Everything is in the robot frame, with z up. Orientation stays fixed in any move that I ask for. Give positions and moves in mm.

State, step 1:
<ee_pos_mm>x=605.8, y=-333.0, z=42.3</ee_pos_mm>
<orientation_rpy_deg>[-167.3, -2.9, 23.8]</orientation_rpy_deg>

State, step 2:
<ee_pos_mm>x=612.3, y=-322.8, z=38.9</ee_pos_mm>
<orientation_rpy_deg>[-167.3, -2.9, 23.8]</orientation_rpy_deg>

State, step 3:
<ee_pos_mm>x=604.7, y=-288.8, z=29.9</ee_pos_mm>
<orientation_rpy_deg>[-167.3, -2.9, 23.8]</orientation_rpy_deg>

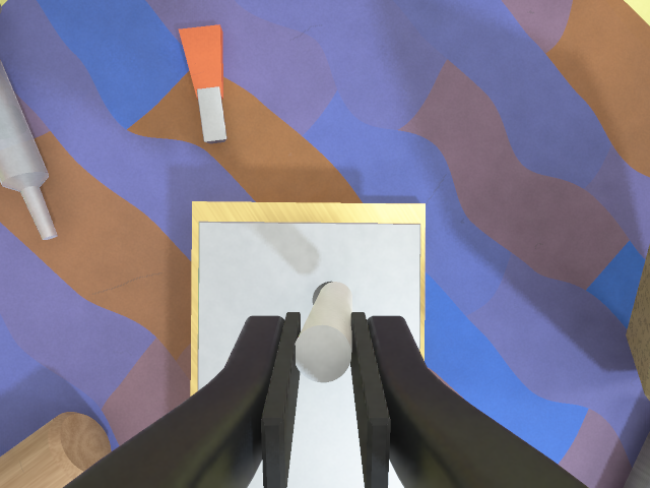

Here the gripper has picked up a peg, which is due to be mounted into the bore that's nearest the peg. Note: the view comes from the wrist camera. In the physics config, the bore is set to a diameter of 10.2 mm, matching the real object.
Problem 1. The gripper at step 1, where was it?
x=605.8, y=-333.0, z=42.3

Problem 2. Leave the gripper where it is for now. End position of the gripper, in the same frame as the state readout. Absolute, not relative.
x=604.7, y=-288.8, z=29.9
